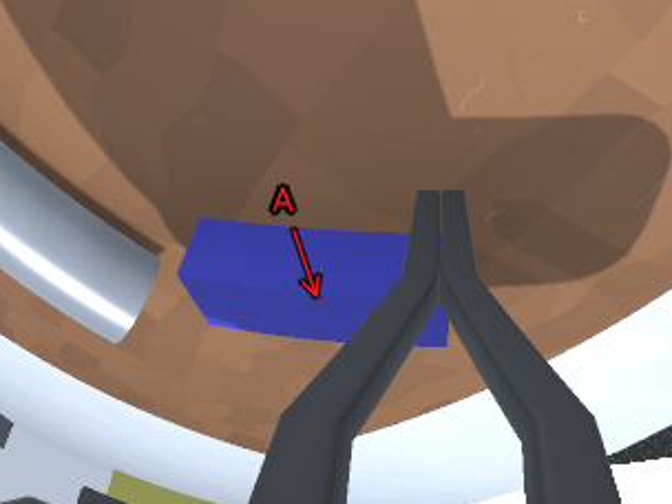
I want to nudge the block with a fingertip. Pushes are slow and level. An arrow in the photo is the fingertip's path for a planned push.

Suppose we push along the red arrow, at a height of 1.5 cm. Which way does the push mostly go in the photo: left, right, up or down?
down

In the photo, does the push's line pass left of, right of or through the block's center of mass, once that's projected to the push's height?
Through it

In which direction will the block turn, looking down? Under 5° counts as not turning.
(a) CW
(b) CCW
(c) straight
c
